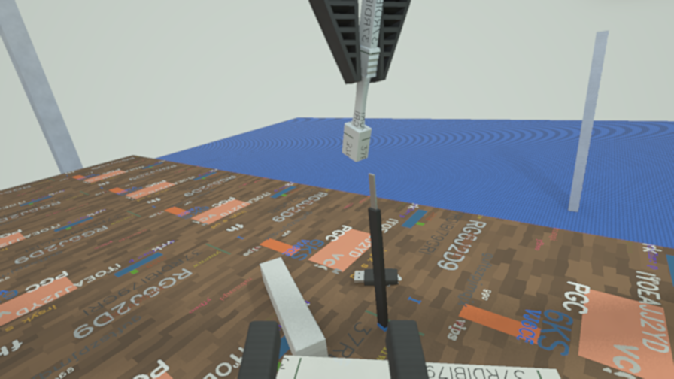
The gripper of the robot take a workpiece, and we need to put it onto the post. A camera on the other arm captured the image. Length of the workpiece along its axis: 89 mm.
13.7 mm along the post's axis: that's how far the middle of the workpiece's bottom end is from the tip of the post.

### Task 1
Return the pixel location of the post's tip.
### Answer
(371, 174)
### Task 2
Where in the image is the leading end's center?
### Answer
(354, 155)
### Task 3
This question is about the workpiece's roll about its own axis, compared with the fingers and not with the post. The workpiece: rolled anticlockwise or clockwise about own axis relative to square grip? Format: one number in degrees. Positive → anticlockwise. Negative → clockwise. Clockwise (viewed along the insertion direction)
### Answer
20
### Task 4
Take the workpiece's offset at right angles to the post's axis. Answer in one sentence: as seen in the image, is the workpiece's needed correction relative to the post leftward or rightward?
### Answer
Its needed correction is rightward.
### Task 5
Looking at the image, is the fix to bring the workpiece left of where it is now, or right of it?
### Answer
The fix is to bring it right.
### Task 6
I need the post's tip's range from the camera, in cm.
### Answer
21.1 cm
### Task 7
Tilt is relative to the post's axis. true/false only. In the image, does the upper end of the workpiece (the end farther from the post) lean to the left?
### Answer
false
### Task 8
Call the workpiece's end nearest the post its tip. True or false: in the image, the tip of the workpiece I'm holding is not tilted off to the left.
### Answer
False
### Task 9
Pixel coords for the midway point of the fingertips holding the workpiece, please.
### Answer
(364, 82)
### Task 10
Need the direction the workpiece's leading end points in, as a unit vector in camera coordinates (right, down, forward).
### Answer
[-0.06, 0.80, 0.60]
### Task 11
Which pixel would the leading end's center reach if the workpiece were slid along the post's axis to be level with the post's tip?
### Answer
(356, 176)
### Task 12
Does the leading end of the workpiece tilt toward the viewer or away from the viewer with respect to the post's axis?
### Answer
Away
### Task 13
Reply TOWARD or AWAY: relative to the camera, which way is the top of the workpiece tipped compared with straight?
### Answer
TOWARD
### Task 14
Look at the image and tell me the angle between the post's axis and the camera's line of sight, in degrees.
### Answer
71°
